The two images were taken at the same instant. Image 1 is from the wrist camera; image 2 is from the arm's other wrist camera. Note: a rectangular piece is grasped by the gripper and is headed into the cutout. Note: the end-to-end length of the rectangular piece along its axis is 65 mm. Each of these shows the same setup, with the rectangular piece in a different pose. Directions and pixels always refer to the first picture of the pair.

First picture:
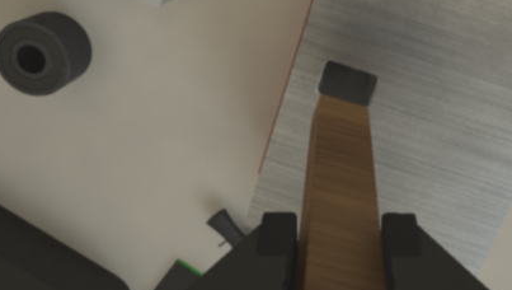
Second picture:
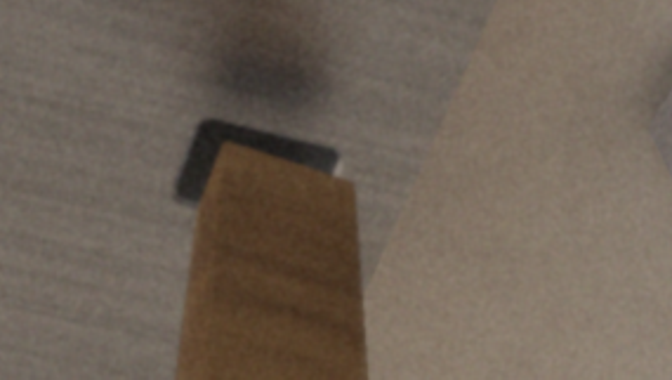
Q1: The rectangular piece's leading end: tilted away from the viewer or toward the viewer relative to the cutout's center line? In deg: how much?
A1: Toward, 5°
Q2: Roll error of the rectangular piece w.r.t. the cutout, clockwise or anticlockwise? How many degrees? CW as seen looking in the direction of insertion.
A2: Clockwise, 1°
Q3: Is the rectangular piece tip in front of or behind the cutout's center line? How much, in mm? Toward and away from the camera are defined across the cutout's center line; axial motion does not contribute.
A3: Behind, 4.3 mm
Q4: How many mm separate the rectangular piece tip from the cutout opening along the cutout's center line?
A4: 8.4 mm

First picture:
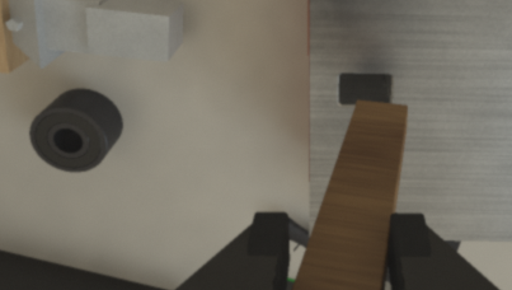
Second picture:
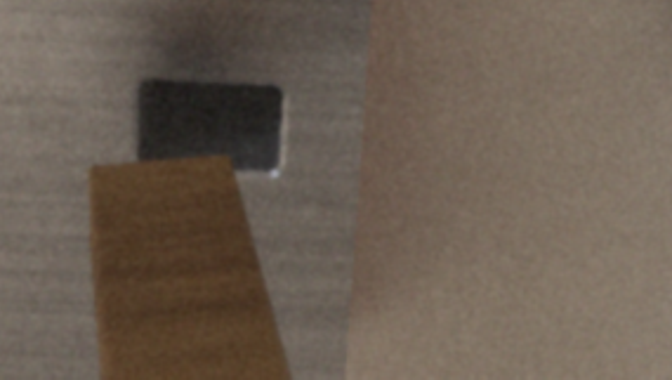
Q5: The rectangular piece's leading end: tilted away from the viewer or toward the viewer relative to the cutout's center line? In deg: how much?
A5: Away, 2°
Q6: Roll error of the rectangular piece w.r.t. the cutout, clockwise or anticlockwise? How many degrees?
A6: Anticlockwise, 1°
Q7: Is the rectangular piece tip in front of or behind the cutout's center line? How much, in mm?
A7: Behind, 0.7 mm
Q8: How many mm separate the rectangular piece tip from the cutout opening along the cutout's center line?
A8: 12.4 mm

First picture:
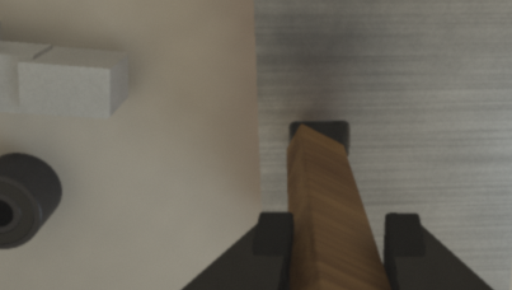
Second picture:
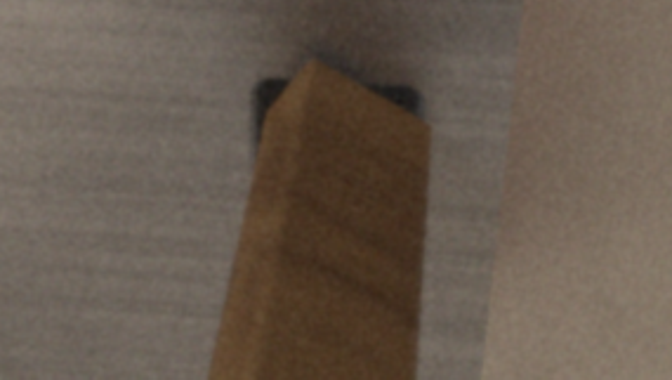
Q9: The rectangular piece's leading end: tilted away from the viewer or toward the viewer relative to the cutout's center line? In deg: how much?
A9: Away, 7°
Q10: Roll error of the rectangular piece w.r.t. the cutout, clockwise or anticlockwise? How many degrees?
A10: Clockwise, 30°
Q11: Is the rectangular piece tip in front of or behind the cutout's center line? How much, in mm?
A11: Behind, 1.8 mm
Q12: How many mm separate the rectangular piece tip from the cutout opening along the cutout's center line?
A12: 0.7 mm
